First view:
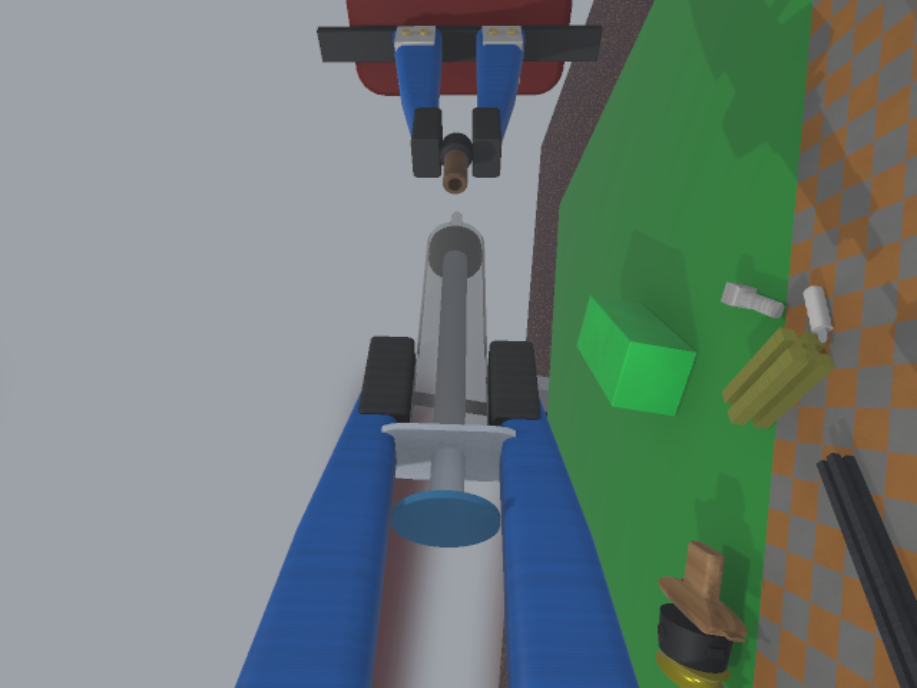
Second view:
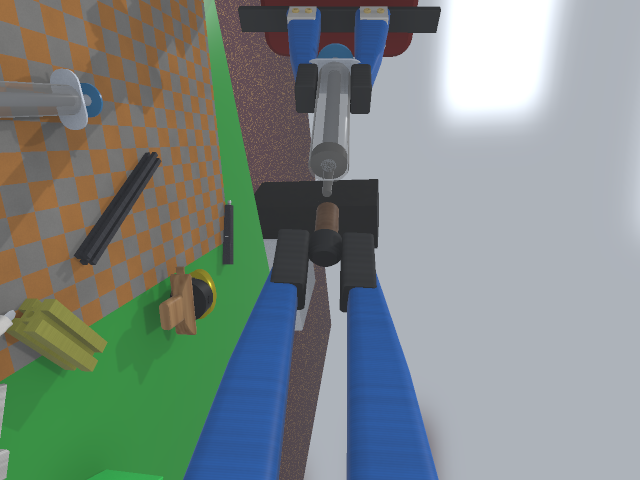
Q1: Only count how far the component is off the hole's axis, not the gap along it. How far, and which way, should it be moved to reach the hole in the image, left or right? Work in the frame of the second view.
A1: 0.8 mm right
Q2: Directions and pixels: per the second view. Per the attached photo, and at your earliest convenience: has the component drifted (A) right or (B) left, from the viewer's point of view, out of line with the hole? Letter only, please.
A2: B
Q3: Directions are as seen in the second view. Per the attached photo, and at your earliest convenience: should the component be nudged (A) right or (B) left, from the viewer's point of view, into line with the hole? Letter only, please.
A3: A
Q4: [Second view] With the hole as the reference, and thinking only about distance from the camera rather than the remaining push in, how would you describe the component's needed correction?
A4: Closer to the camera
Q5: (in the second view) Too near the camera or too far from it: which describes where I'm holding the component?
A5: Too far from it.
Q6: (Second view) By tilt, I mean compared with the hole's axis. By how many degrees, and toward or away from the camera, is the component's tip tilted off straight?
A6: 5 degrees, away from the camera.
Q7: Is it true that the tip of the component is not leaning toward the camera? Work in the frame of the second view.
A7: Yes
